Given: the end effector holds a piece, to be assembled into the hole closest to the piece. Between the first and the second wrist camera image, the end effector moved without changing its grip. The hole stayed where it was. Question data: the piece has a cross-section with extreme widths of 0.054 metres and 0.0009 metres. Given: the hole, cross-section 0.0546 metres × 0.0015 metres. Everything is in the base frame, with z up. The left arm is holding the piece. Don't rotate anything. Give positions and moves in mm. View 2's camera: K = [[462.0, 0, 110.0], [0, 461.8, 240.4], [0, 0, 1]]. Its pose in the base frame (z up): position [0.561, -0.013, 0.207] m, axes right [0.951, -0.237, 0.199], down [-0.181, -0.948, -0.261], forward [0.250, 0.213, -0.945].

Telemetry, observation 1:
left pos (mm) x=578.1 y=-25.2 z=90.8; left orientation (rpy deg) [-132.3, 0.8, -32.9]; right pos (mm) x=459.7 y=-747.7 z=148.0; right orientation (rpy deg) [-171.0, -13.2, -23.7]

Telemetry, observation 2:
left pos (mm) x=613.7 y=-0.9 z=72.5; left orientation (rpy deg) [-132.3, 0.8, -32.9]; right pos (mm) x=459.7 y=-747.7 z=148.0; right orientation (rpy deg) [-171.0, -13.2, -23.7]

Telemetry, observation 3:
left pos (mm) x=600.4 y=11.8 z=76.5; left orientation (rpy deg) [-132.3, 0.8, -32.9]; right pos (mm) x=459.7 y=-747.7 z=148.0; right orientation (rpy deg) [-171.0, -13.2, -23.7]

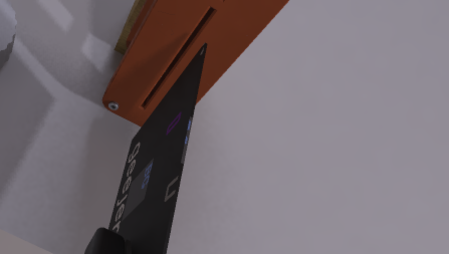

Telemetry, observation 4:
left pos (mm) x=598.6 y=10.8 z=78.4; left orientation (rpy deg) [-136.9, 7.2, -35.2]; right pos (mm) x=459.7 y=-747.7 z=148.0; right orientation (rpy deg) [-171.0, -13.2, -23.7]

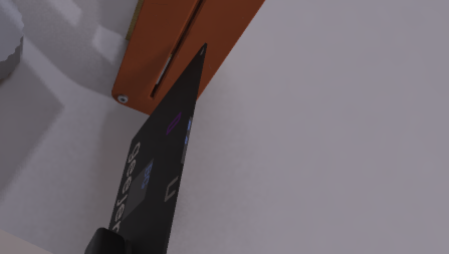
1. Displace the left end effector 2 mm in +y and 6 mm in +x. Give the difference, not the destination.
x=6.0 y=2.0 z=0.0

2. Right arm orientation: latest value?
[-171.0, -13.2, -23.7]

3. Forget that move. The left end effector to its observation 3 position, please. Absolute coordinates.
x=600.4 y=11.8 z=76.5
